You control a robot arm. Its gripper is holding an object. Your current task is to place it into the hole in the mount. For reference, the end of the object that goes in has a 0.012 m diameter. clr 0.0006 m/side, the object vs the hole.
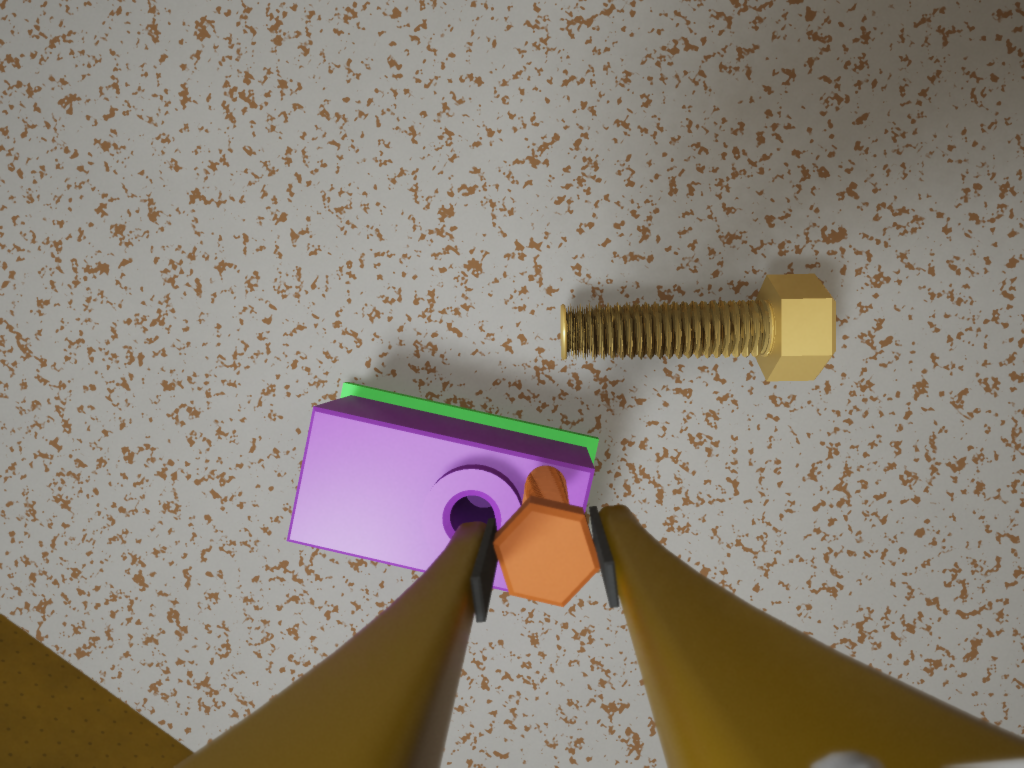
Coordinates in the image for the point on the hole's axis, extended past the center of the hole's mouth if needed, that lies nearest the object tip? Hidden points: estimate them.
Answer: [471, 520]
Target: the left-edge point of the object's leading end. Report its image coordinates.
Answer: [525, 484]
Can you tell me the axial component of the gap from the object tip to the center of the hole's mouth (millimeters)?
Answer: 1
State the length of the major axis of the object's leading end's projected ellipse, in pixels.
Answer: 40
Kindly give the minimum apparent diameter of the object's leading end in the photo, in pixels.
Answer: 39
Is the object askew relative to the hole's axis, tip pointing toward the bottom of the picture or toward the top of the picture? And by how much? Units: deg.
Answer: 0°
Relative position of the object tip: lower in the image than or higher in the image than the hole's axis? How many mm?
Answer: 11 mm higher
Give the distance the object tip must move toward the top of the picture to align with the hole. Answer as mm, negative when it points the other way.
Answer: -11
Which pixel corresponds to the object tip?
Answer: [545, 485]
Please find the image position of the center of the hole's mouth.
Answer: [471, 519]
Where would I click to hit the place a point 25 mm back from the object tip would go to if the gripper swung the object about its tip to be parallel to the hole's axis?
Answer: [545, 504]
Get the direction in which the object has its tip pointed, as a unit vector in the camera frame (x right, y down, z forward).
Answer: [0.04, -0.06, 1.00]
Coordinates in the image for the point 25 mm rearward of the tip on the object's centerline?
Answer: [545, 505]
